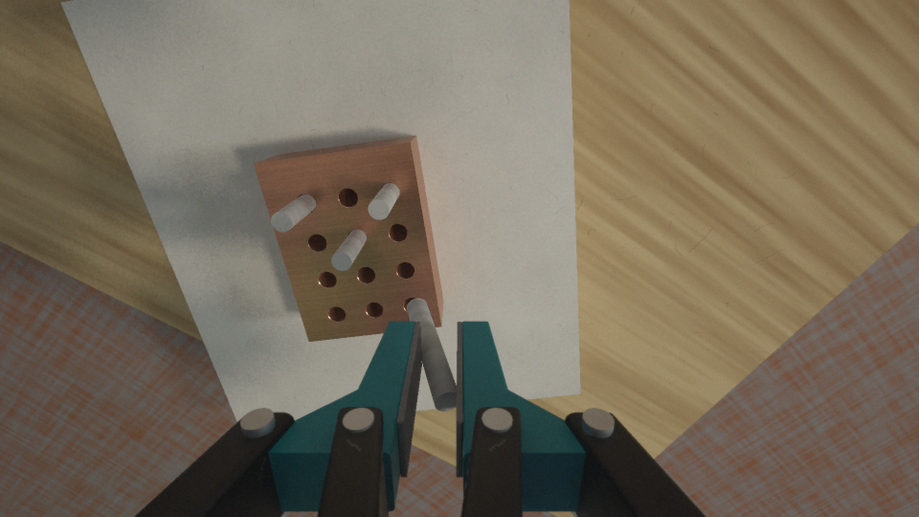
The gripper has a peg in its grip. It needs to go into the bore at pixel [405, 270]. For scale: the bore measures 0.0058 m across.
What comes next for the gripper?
Swing the peg's back end 17° left and 4° to the near side, pivoting on its tip. Move the peg 6 mm left and 2 mm to the far side. Then push it straight in.
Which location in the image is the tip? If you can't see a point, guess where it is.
(416, 306)
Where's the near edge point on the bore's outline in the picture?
(407, 262)
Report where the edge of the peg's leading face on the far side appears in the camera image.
(414, 315)
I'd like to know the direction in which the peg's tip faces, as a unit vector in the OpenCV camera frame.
[-0.27, -0.49, 0.83]
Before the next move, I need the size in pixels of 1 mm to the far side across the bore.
2.8
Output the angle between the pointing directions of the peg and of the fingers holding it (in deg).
18
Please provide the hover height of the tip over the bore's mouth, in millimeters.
25
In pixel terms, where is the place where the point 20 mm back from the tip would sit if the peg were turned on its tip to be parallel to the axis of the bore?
(408, 349)
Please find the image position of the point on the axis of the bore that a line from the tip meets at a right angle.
(394, 308)
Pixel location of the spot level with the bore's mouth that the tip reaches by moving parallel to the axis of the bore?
(424, 268)
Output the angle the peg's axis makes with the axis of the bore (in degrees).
18
